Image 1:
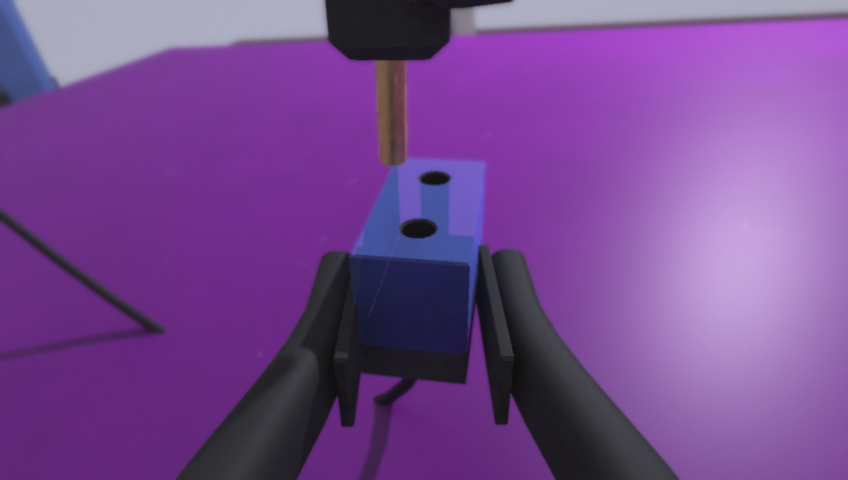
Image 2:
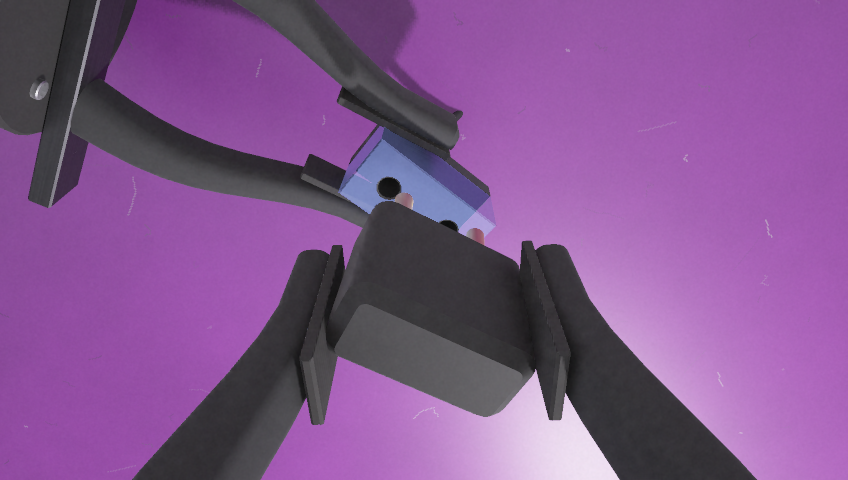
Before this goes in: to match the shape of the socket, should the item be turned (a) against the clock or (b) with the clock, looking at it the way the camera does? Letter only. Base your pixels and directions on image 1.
b
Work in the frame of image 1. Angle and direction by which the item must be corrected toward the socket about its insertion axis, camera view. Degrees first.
11.3° clockwise
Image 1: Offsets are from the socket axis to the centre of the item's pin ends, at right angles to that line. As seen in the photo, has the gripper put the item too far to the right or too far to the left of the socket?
It has put it too far to the left.
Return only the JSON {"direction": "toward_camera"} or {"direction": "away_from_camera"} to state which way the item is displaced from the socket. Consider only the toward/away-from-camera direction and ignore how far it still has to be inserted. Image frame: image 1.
{"direction": "away_from_camera"}
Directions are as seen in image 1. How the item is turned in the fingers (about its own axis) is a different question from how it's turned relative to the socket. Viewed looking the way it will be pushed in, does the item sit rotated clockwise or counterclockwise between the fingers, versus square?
clockwise
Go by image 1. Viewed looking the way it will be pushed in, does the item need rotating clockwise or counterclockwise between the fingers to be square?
counterclockwise
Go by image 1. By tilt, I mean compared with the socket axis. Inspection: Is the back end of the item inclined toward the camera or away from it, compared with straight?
The back end is inclined 1.9° toward the camera.
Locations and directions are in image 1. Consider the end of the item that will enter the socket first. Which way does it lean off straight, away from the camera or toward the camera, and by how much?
Away from the camera, 1.9°
